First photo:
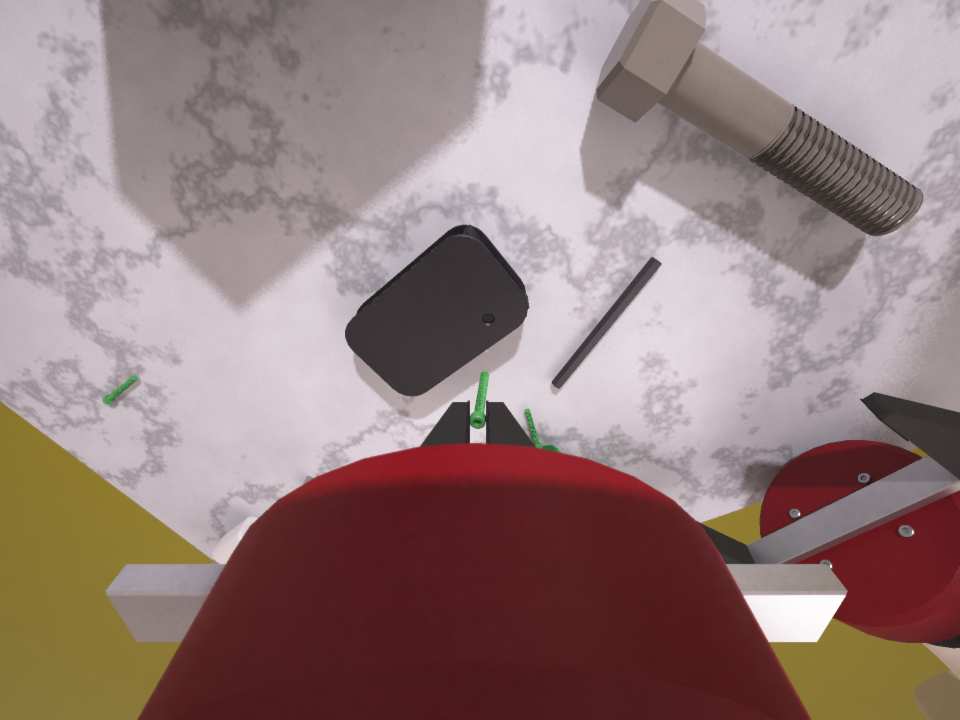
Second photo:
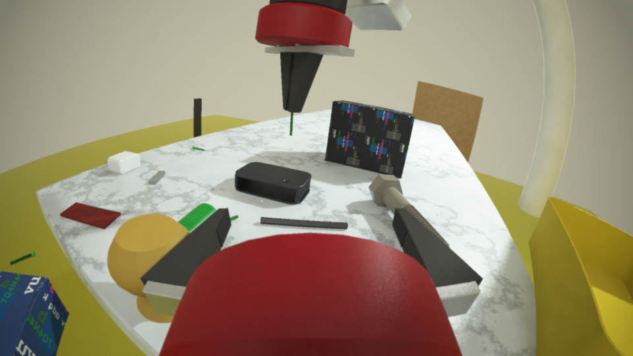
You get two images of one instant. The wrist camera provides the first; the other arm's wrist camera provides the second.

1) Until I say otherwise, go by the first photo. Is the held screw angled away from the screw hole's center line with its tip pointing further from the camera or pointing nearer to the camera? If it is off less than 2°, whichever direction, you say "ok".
ok
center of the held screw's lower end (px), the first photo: [484, 374]
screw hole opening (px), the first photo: [488, 319]
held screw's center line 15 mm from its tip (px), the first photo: [480, 400]
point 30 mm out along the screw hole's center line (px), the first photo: [486, 352]
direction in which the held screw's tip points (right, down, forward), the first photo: [0.09, -0.50, 0.86]
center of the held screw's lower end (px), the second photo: [290, 135]
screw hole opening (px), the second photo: [286, 180]
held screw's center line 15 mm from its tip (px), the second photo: [291, 119]
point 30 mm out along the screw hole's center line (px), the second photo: [288, 151]
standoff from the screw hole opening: 46.2 mm
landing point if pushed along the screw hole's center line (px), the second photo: [286, 180]
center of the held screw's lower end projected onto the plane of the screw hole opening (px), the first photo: [488, 318]
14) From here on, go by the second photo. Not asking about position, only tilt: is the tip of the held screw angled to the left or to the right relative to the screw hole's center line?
right
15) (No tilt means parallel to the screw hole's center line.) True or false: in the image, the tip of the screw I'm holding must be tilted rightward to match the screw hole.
False
